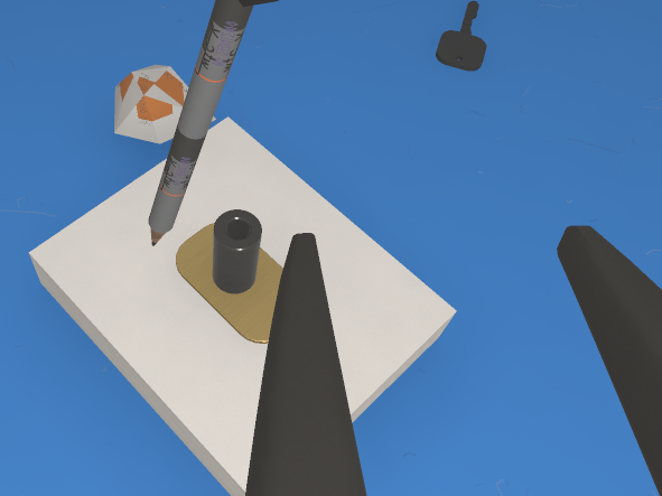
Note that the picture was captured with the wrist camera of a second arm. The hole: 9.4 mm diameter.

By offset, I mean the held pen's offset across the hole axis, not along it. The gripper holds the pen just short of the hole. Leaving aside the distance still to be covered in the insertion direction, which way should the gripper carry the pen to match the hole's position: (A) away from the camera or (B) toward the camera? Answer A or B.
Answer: A
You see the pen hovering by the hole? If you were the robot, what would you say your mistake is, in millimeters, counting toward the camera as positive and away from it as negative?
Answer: +8.5 mm
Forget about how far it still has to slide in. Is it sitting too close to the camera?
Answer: Yes
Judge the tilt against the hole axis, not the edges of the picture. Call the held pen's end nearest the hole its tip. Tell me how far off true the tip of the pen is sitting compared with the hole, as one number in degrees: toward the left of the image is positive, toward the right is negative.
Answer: 12.9°
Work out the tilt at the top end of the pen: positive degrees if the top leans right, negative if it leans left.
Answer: +12.9°
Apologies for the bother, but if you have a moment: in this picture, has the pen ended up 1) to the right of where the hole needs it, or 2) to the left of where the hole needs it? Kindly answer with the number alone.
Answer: 2
